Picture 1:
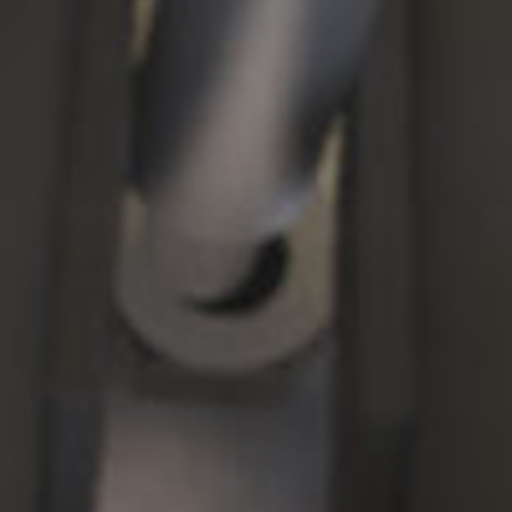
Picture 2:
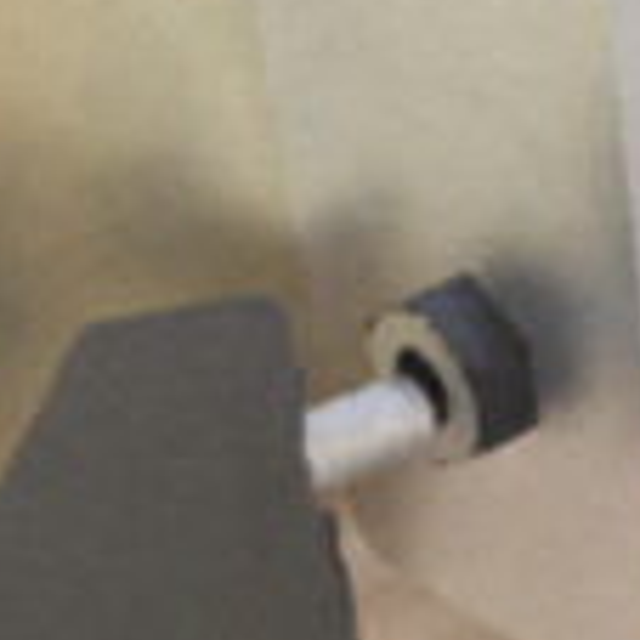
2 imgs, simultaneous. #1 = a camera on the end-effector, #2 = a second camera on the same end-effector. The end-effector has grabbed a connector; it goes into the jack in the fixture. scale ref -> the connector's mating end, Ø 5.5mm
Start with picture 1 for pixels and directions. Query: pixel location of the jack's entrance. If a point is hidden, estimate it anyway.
[225, 255]
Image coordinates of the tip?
[195, 251]
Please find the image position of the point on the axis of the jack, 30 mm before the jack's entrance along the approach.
[284, 18]
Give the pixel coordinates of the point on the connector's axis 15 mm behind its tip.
[232, 112]
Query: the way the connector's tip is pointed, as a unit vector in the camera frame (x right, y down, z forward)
[-0.15, 0.44, 0.89]
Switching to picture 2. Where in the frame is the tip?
[422, 408]
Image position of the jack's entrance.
[422, 387]
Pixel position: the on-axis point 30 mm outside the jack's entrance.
[49, 580]
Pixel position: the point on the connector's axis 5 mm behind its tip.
[359, 434]
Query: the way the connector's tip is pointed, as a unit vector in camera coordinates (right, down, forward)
[0.85, -0.36, 0.37]
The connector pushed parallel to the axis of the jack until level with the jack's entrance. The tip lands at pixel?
[426, 406]
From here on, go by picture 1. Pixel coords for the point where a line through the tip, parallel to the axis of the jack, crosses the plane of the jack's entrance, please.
[194, 254]
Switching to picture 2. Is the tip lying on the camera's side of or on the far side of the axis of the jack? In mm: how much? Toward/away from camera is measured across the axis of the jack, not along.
1 mm to the far side
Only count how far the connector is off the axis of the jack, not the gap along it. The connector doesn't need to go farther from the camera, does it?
No, it doesn't.
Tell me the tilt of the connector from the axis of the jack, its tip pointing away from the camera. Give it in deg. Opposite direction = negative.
-4
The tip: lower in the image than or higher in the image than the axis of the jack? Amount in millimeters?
1 mm lower
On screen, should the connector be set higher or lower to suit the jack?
higher
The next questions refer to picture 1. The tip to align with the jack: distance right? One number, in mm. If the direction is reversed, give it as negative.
1
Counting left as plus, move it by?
-1 mm
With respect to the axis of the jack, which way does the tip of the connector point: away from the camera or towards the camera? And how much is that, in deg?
6° towards
